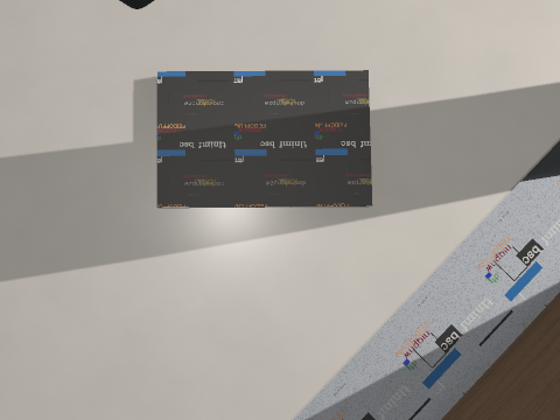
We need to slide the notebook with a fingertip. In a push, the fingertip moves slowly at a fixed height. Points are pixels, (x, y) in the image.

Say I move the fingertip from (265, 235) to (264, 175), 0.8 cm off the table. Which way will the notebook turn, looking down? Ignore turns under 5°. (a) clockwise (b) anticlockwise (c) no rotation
c

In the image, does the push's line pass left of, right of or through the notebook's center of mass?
Through it

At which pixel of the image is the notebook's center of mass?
(262, 139)

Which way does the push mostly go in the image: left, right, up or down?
up
